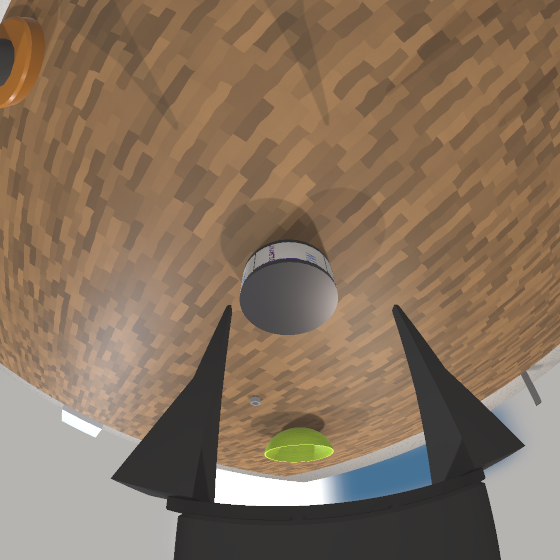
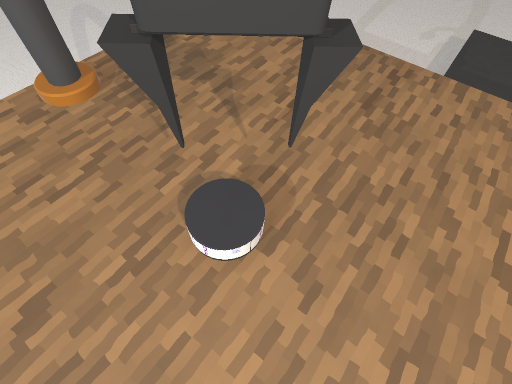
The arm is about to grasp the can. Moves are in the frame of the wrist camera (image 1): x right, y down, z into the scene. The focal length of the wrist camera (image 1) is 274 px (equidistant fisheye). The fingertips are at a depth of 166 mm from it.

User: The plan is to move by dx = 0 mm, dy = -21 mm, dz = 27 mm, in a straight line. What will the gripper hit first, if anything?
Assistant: Nothing

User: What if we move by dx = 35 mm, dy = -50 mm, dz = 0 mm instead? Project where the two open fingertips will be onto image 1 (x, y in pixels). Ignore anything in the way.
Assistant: (288, 227) and (435, 233)

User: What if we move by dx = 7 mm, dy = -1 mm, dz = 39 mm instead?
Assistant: (250, 301) and (381, 301)

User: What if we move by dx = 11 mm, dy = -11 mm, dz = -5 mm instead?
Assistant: (248, 290) and (412, 290)

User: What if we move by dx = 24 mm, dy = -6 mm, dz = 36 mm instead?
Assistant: (272, 295) and (402, 295)

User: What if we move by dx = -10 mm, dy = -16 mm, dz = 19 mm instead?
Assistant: (222, 282) and (370, 282)

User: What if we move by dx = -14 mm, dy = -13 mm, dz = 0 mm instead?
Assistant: (208, 286) and (372, 287)

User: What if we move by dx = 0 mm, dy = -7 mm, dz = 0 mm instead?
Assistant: (231, 296) and (393, 296)

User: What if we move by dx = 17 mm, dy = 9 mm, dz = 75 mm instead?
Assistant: (266, 309) and (377, 308)
